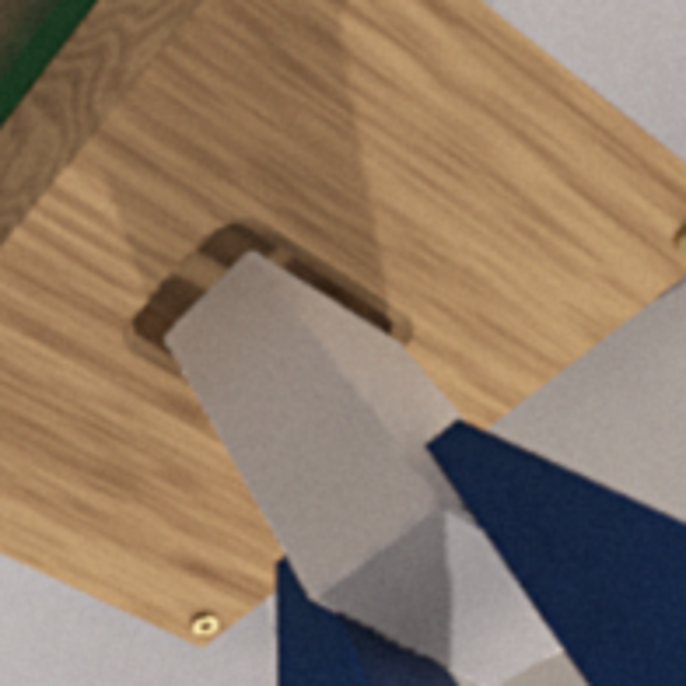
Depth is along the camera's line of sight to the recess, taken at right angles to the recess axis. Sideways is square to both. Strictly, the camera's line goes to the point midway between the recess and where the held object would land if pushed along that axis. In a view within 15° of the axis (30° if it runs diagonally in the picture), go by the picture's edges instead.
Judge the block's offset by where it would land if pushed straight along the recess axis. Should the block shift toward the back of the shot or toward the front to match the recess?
Toward the front
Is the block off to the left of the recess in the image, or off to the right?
It's off to the right.
